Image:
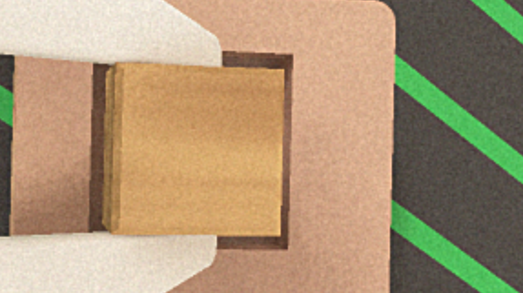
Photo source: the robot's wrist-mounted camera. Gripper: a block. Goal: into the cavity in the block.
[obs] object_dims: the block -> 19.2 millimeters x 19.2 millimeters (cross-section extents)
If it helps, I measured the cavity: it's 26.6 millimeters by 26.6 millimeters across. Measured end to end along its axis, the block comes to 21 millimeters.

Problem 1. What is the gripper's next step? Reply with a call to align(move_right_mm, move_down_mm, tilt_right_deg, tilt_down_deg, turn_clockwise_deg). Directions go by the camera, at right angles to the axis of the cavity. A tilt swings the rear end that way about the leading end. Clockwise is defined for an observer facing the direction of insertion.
align(2.1, -0.1, 0, 0, 0)
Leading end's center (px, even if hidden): (179, 149)
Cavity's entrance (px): (192, 149)
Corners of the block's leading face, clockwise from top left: (112, 79), (247, 85), (244, 218), (109, 216)
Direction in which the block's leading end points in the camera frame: [-0.24, -0.01, 0.97]
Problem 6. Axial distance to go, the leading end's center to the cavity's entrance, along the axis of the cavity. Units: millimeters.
Unclear when looking along the axis: probably 0 to 12 mm. A look from the side would help.
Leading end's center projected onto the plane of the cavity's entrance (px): (176, 149)
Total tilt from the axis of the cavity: 0°
